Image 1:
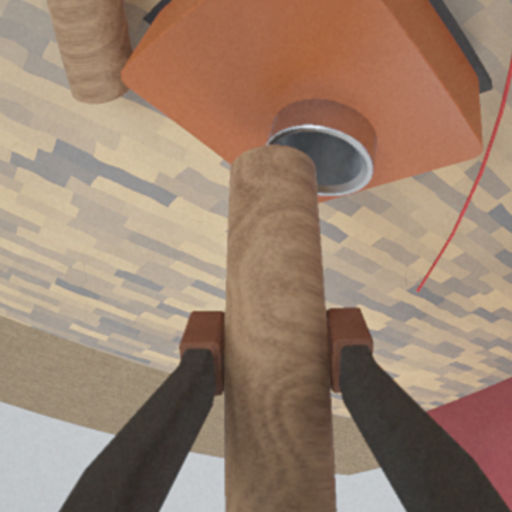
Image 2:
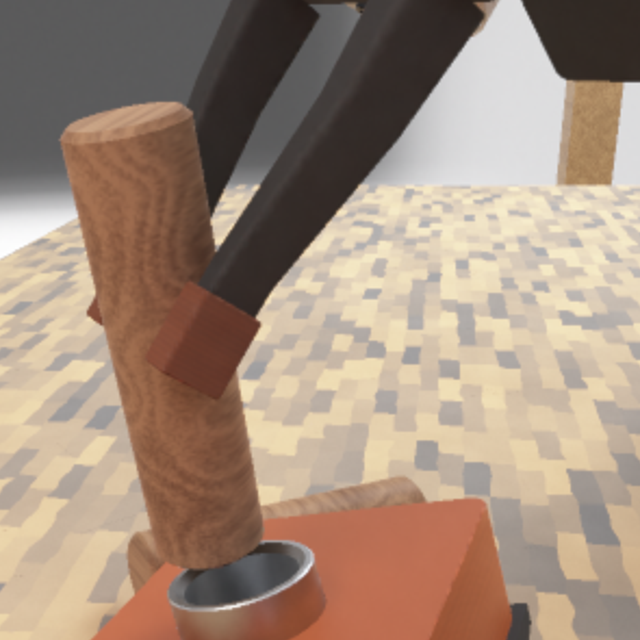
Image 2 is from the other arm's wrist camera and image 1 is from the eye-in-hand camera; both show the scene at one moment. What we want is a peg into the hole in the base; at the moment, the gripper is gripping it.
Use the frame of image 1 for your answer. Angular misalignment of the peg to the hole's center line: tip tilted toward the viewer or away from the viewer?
Away
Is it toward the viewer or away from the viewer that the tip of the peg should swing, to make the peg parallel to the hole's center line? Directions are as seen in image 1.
Toward
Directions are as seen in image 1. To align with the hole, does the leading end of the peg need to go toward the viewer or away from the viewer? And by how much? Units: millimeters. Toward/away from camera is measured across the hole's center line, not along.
2.0 mm toward
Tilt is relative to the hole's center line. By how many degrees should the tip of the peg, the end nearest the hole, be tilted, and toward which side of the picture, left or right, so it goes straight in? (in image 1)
13° to the right
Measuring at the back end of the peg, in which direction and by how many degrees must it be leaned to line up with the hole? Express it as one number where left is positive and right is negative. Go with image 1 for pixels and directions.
+13°
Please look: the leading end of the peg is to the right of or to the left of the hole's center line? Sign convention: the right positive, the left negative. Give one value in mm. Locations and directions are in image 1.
-14.3
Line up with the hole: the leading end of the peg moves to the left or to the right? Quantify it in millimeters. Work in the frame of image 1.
14.3 mm right
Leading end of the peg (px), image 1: (272, 168)
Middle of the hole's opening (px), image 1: (318, 164)
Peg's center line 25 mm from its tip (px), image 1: (274, 234)
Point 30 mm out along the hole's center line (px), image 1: (301, 243)
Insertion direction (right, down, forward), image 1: [0.20, -0.87, 0.44]
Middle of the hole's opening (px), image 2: (239, 572)
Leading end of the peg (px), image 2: (210, 541)
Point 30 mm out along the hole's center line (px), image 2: (205, 458)
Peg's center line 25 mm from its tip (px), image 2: (193, 456)
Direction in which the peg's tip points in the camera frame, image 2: [0.18, 0.87, 0.46]
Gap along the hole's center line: 4.7 mm
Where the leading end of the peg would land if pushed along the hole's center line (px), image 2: (215, 558)
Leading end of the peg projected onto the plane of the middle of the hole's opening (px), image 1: (275, 157)
